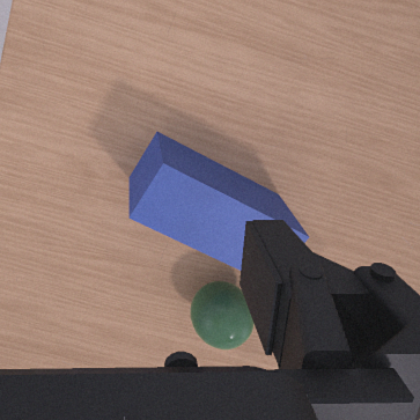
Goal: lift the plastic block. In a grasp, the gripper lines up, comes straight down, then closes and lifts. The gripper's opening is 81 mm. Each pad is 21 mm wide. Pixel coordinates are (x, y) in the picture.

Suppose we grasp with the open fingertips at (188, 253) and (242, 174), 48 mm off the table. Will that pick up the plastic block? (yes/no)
yes
